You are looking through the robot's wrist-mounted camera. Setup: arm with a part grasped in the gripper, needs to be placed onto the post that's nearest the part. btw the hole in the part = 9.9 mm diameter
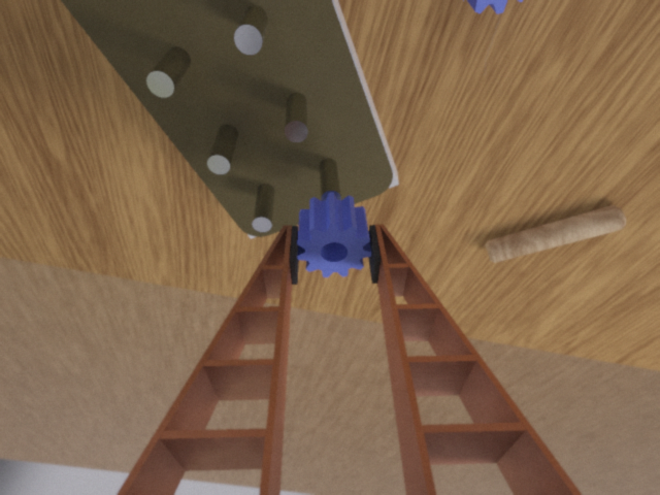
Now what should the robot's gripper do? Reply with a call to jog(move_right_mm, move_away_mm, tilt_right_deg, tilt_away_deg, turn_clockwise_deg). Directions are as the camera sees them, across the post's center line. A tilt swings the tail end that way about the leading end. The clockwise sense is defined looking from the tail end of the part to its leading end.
jog(0.2, -0.7, 2, 0, 0)
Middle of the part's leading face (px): (332, 220)
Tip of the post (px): (331, 198)
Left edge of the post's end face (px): (321, 199)
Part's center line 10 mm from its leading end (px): (333, 237)
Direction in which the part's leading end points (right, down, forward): [-0.02, -0.69, 0.73]
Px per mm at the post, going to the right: 2.4
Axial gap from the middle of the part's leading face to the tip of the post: 13.7 mm
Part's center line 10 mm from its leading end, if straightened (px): (334, 237)
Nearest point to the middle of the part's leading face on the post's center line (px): (333, 219)
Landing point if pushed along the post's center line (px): (330, 200)
